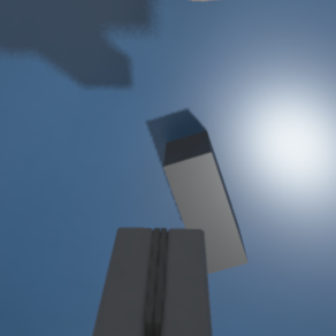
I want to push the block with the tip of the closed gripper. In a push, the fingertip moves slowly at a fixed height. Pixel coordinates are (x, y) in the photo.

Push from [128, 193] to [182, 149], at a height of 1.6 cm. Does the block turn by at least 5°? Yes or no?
Yes
